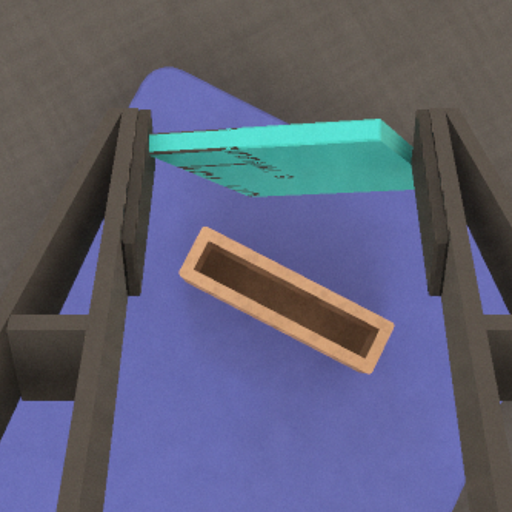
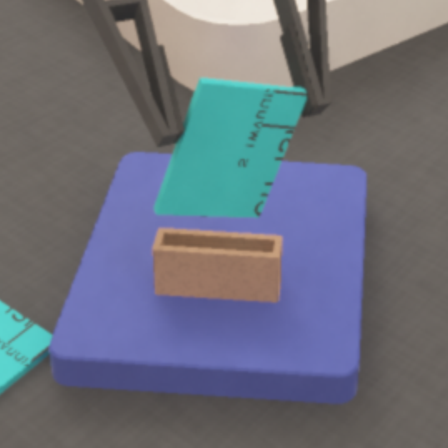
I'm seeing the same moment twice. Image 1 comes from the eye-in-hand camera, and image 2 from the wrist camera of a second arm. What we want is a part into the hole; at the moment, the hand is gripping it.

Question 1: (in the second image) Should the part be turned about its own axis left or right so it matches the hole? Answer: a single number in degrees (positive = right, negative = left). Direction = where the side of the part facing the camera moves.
-27.1
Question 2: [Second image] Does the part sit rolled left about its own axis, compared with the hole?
No
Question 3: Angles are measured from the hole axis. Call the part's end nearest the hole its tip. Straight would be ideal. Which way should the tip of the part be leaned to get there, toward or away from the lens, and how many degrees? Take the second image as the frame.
Away from the lens, 5.2°
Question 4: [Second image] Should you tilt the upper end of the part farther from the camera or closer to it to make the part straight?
closer
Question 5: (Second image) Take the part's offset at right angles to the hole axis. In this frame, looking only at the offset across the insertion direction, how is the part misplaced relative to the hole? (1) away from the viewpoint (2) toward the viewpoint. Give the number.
2
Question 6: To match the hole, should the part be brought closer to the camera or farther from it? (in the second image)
Farther
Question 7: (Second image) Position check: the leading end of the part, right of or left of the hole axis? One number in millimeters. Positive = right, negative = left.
-2.2
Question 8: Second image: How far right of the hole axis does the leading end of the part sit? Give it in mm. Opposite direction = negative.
-2.2
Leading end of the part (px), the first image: (343, 184)
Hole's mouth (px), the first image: (286, 299)
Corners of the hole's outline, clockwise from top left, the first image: (208, 240), (379, 329), (365, 358), (193, 269)
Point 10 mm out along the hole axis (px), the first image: (288, 295)
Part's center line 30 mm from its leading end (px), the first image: (265, 140)
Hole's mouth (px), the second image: (218, 242)
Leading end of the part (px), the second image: (207, 213)
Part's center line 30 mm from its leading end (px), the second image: (252, 93)
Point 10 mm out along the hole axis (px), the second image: (217, 208)
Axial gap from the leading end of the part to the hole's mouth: 20.5 mm
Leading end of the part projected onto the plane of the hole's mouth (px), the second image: (208, 286)
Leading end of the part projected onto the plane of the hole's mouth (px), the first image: (332, 205)
